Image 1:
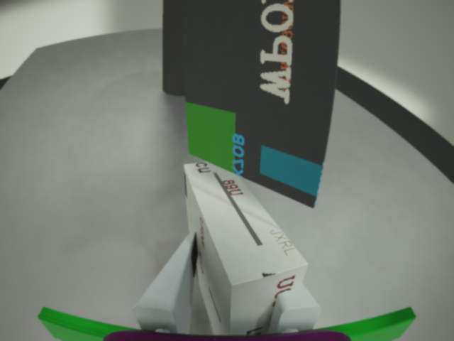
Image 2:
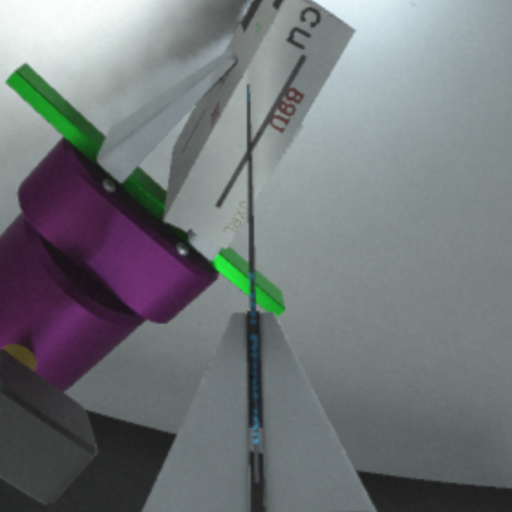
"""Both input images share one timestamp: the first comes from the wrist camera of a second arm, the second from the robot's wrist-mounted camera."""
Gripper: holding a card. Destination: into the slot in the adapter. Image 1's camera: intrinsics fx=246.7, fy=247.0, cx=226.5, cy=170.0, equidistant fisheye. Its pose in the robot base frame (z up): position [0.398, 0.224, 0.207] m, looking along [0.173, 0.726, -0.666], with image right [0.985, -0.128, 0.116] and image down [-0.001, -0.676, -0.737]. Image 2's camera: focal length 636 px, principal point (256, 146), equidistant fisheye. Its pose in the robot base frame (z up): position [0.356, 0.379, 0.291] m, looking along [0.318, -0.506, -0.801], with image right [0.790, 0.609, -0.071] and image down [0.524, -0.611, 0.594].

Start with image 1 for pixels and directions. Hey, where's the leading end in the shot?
(241, 176)

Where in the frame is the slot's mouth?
(232, 200)

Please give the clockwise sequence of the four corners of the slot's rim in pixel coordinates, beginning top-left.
(212, 172), (216, 172), (262, 243), (257, 244)

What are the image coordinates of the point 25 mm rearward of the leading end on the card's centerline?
(243, 102)

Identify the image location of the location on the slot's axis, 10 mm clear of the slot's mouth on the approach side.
(232, 177)

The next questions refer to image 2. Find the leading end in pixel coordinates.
(250, 174)

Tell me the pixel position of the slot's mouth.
(259, 134)

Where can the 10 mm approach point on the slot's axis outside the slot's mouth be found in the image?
(262, 145)

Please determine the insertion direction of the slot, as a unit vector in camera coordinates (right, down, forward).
[-0.08, -0.34, 0.94]

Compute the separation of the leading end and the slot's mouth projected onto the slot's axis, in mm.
14.2

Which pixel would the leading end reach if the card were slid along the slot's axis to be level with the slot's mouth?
(246, 157)

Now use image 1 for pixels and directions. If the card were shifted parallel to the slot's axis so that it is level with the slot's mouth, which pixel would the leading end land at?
(239, 211)

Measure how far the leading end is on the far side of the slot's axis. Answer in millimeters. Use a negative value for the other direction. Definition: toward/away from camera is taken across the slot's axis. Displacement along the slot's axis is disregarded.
-7.8

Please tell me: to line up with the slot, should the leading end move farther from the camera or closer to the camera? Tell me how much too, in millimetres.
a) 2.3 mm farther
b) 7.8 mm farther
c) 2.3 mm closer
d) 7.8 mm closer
b

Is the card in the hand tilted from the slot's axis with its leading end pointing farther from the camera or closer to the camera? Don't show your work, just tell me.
Farther

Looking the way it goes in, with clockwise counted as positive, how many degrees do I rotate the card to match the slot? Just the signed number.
+30

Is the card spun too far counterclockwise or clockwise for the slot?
Counterclockwise

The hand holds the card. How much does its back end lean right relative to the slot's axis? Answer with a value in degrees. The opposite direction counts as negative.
0

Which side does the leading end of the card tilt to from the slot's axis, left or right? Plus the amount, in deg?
0°

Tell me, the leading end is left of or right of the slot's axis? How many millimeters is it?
3.0 mm right
